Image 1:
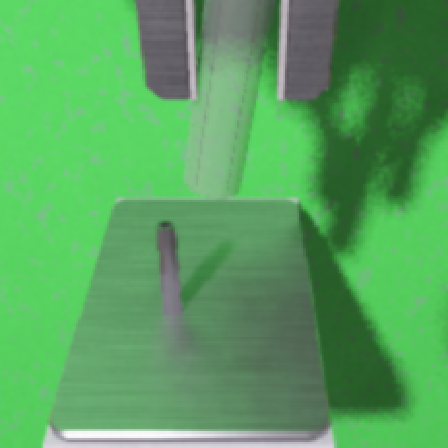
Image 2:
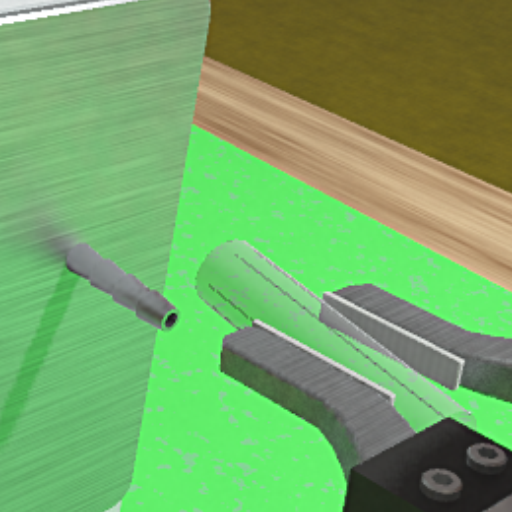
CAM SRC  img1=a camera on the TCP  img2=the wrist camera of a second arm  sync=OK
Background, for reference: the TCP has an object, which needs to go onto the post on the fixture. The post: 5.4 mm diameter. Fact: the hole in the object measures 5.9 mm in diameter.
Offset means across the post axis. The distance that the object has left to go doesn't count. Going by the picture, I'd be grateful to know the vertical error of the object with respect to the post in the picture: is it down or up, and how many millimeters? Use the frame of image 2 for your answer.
Up, 10.5 mm
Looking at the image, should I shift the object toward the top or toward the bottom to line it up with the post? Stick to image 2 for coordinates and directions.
Shift it toward the bottom of the image.
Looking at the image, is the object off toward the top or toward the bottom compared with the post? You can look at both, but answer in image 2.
It's off toward the top of the image.
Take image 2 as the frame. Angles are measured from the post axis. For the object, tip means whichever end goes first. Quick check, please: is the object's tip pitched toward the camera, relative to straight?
No
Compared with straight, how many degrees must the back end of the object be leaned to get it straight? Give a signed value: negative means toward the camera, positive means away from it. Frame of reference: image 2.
+8.8°
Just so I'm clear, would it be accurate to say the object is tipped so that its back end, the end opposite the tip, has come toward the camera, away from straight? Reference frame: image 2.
Yes
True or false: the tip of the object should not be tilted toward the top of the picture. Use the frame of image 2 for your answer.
True
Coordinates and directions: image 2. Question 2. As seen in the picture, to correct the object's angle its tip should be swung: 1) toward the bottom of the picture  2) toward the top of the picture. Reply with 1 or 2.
1
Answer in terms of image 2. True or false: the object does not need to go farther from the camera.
False
